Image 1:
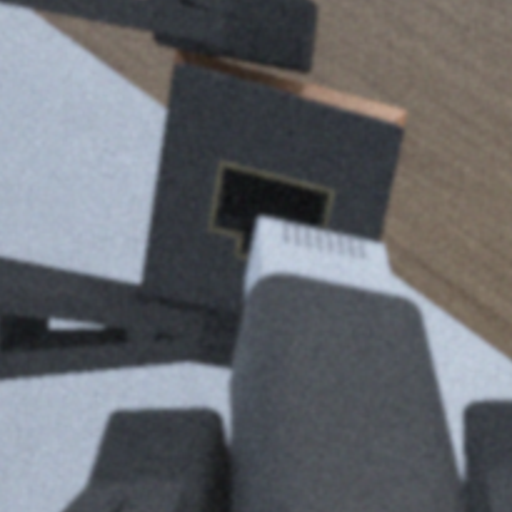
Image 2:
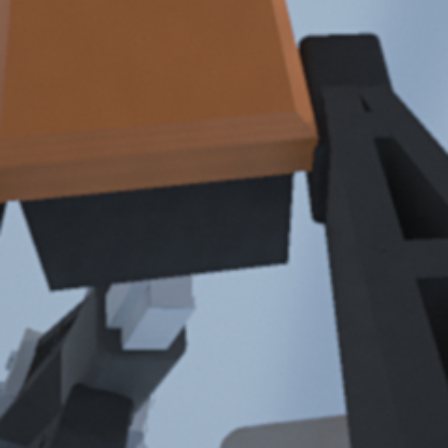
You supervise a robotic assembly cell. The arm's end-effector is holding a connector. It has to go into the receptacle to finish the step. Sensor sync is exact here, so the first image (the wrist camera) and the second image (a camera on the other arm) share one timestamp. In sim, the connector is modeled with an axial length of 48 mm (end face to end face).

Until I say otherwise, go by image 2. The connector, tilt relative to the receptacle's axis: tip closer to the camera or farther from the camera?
Closer
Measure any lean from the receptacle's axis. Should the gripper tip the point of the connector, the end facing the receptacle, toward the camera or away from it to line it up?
Away from it
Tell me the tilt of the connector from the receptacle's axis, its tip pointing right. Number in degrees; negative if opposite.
19
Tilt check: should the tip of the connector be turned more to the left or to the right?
left
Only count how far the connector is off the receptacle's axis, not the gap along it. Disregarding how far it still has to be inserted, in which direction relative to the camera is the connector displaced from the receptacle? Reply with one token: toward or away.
away
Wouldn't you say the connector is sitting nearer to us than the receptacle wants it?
No
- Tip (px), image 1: (314, 261)
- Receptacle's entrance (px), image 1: (271, 209)
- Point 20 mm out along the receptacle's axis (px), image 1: (268, 233)
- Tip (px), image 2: (170, 269)
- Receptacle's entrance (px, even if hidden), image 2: (163, 182)
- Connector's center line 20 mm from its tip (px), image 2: (134, 325)
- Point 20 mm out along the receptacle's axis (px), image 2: (175, 275)
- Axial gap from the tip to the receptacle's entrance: 26 mm
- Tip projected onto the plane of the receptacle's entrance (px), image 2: (155, 152)
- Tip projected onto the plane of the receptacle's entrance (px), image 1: (310, 226)
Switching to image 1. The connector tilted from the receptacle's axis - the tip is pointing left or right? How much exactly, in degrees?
1 degree left
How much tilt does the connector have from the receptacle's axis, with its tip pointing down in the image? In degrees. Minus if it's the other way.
-21
